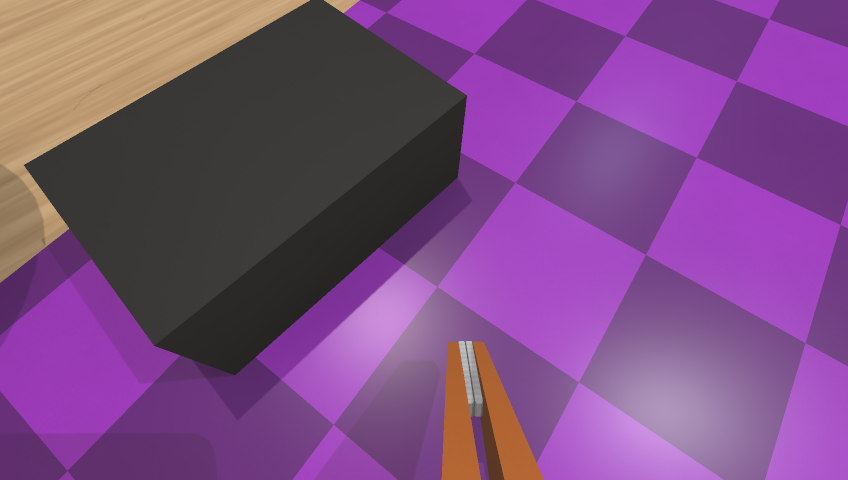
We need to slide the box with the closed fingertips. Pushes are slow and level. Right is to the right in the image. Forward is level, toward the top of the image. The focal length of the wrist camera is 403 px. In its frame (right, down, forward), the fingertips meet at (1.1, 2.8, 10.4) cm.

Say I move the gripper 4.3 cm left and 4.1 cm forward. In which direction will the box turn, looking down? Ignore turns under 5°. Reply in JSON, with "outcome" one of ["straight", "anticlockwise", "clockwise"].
{"outcome": "straight"}

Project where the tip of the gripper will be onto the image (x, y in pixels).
(319, 210)

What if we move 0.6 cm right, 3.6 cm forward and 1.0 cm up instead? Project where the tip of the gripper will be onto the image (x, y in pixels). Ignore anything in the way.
(482, 209)
